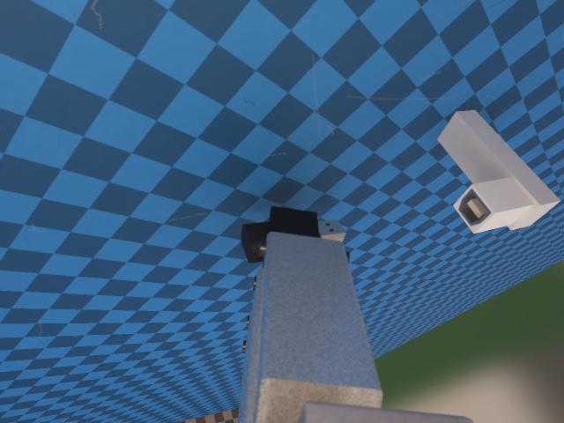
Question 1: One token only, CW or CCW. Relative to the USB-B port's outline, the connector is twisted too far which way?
CCW
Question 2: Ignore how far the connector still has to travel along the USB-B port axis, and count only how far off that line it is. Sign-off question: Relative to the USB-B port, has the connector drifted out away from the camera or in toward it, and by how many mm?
Out away from the camera, 40.5 mm
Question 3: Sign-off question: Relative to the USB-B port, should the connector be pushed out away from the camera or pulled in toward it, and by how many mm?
In toward the camera, 40.5 mm
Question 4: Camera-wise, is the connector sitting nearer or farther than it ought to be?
farther
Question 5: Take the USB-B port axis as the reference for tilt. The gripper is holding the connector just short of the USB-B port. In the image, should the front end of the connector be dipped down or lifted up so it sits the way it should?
up
